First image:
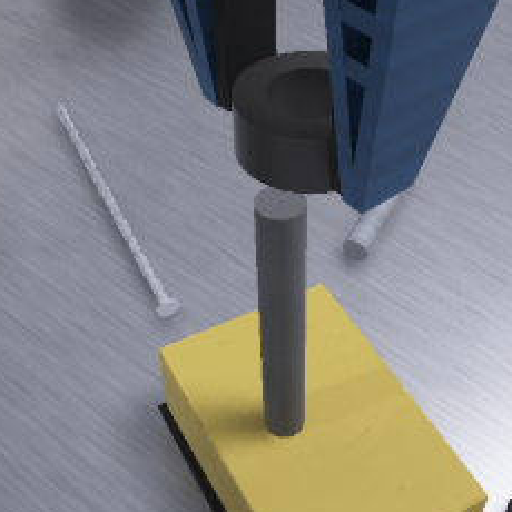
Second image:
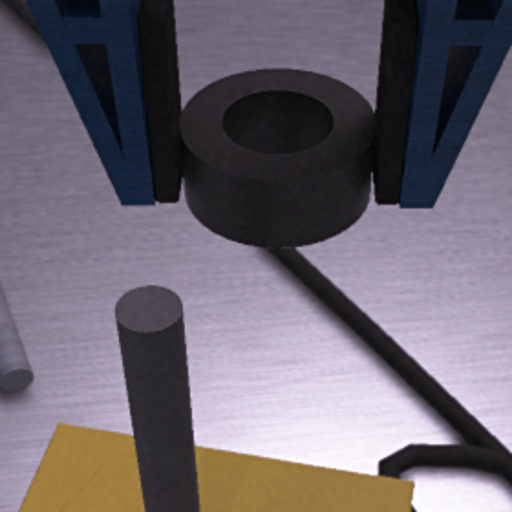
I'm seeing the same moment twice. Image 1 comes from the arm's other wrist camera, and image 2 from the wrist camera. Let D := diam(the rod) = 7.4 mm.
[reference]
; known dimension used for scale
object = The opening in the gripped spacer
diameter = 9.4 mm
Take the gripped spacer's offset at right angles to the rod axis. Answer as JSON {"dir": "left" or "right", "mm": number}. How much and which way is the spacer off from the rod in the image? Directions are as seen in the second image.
{"dir": "right", "mm": 13.3}
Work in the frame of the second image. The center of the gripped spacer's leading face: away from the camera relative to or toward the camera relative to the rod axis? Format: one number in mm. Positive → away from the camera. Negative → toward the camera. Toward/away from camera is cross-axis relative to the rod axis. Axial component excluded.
-8.0
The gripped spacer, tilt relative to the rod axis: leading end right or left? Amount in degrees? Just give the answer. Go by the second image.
0 degrees
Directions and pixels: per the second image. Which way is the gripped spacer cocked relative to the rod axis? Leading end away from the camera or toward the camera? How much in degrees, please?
0 degrees
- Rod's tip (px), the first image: [280, 201]
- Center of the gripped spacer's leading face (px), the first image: [310, 146]
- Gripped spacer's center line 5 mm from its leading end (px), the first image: [311, 109]
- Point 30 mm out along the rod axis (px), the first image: [276, 8]
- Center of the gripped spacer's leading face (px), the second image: [277, 190]
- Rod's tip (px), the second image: [148, 308]
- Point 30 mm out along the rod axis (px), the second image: [119, 59]
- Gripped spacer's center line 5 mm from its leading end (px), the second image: [277, 143]
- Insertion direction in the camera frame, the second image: [0.01, 0.68, 0.74]
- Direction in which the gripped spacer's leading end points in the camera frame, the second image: [0.01, 0.68, 0.74]
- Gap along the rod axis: 21.0 mm
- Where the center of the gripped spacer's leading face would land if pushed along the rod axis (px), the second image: [276, 354]
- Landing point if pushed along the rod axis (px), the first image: [308, 280]
